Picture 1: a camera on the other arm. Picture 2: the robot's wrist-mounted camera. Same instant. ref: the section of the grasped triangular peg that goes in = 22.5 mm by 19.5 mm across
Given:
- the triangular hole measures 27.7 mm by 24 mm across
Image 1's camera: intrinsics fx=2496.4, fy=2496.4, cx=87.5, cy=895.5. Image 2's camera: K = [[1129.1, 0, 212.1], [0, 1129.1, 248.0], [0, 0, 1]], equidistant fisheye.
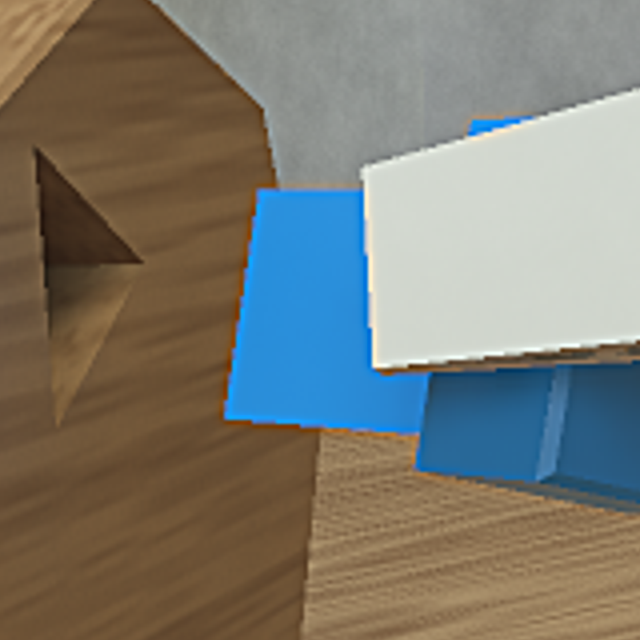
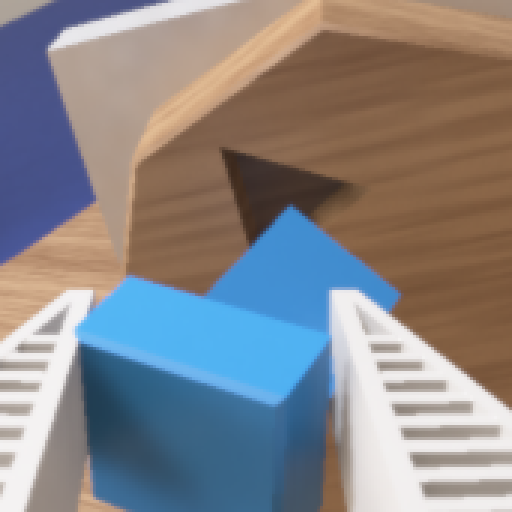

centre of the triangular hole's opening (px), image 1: x=80, y=280
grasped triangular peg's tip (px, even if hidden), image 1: x=278, y=316
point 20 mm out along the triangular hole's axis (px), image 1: x=262, y=274
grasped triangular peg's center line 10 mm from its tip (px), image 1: x=349, y=319
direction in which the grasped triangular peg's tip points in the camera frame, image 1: [-0.65, -0.20, 0.73]
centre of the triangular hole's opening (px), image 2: x=283, y=207
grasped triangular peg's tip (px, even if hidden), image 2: x=328, y=271
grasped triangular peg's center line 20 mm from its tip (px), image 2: x=275, y=336
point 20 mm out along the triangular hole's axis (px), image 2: x=278, y=257
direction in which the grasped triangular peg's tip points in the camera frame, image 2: [0.48, -0.47, 0.74]
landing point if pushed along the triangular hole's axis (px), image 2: x=329, y=224
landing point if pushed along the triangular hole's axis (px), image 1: x=113, y=320

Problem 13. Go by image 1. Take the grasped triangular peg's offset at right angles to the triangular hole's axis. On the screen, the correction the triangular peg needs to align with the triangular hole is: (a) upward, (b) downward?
(a) upward

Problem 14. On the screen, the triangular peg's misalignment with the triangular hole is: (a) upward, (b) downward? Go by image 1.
(b) downward

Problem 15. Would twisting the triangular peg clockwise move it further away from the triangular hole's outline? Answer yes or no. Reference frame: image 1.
Yes

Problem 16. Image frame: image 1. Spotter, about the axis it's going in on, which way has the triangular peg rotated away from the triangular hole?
Clockwise

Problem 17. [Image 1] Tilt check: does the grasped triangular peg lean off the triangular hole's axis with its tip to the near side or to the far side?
far side

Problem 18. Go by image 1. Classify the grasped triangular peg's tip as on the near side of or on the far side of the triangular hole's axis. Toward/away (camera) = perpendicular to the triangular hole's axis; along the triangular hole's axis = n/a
far side

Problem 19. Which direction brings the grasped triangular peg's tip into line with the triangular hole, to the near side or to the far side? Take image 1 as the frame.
near side

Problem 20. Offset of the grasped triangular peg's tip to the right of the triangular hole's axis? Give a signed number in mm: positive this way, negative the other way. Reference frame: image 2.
8.3

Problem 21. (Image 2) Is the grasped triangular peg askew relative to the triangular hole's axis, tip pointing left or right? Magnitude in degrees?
22.6° right

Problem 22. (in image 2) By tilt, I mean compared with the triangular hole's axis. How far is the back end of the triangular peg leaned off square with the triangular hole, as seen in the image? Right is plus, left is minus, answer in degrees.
-22.6°
